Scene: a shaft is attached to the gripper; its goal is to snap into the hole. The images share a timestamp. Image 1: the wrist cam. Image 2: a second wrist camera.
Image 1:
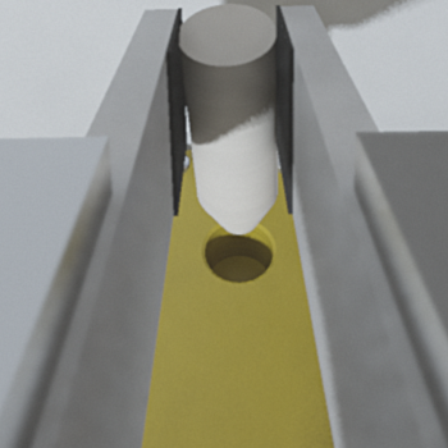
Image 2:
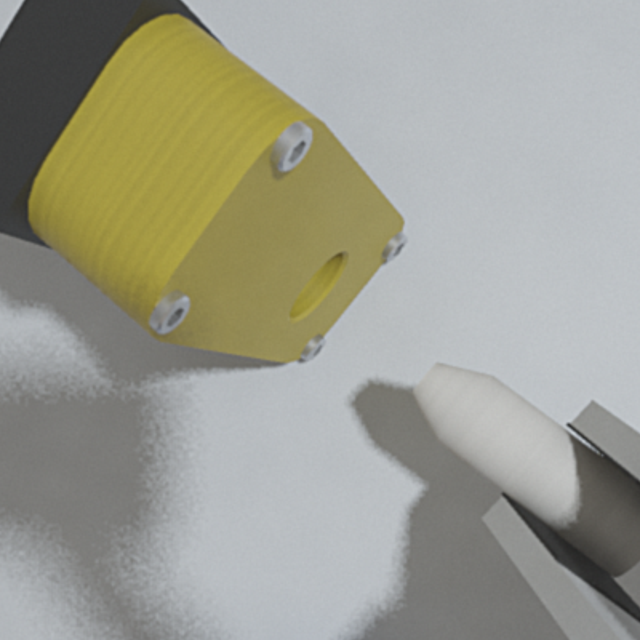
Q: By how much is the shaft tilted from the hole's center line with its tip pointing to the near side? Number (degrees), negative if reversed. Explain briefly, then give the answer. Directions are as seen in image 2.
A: If it were straight, the shaft would be seen about 83° from end-on
It's seen about 86° from end-on
Its tail end leans 86 - 83 = 3° to the far side, so its tip points to the near side
Answer: +3
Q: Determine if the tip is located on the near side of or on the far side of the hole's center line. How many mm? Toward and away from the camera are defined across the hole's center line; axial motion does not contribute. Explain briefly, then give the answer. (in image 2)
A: Image 2: tip at (424, 378), hole at (318, 287)
Image 1: tip at (239, 218), hole at (238, 250)
Let g be the gap along the axis, d the offset away from image 2's camera, and s the offset downward in image 2
s ≈ 0.7 mm
In image 2 it looks 24.7 mm out along the axis: 0.96 g + 0.26 d = 24.7
In image 1 it looks 5.9 mm out along the axis: 0.53 g + 0.85 d - 0.04 s = 5.9
Solving: g = 28.7 mm, d = -10.9 mm
Answer: near side, 10.9 mm
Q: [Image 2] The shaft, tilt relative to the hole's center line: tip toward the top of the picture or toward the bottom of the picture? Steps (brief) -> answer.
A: Tip at (424, 378)
30 mm back along its center line: (565, 484)
If it were straight, that would be at (561, 490)
The difference has a component of 7.0 px toward the top of the picture
At about 6.05 px/mm, that's 7.0 / 6.05 = 1.2 mm
Its tail end leans asin(1.2 / 30) = 2° that way, so its tip points toward the bottom of the picture
Answer: down
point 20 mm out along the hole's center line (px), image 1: (238, 198)
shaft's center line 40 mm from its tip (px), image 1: (228, 62)
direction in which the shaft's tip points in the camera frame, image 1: [0.07, 0.73, 0.68]
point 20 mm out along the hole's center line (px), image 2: (397, 351)
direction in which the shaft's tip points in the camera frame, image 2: [-0.75, -0.63, 0.21]
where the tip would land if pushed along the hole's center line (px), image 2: (304, 281)
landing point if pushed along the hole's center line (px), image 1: (240, 292)
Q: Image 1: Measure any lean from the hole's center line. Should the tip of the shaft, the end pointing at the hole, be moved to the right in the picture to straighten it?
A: No
